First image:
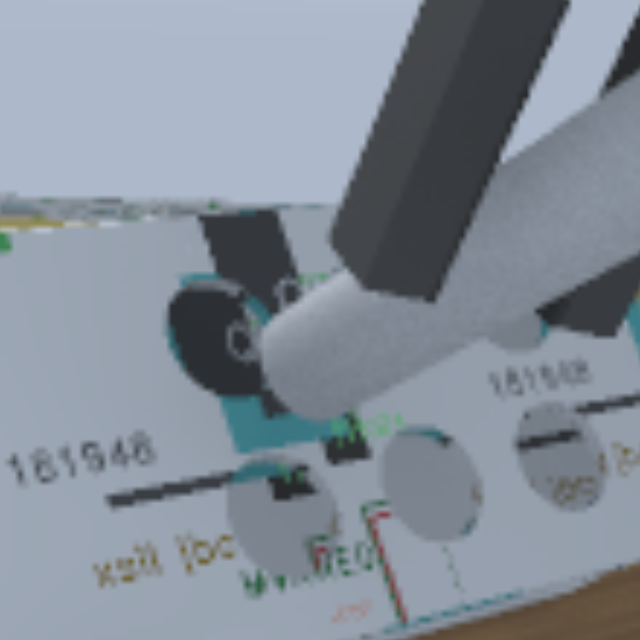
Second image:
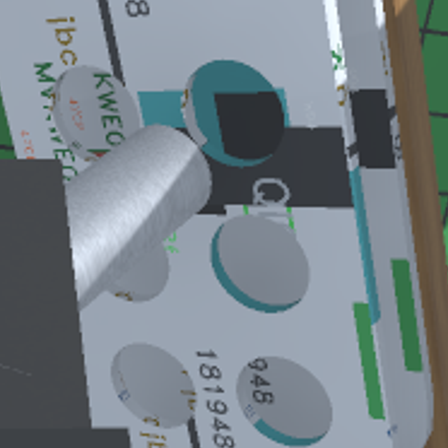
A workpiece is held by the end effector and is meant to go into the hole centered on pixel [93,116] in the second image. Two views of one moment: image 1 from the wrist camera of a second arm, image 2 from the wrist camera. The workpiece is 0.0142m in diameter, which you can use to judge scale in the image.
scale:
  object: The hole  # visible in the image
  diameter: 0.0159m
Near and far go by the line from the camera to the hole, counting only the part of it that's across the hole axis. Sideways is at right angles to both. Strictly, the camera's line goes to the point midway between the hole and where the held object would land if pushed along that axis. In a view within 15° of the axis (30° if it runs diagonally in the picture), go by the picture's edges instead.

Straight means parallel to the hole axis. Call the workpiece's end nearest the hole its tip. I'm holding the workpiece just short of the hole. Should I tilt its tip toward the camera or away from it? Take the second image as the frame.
Away from the camera.
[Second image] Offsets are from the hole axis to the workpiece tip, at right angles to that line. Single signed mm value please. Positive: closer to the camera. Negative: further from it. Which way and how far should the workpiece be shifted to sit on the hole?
-11.0
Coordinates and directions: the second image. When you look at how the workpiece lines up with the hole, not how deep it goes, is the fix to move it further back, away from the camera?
Yes
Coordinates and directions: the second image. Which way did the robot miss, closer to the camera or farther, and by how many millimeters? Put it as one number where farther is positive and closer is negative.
-11.0 mm
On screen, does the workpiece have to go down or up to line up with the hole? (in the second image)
Up
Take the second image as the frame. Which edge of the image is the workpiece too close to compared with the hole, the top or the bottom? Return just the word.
bottom
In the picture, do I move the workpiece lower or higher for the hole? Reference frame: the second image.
Move it higher in the picture.
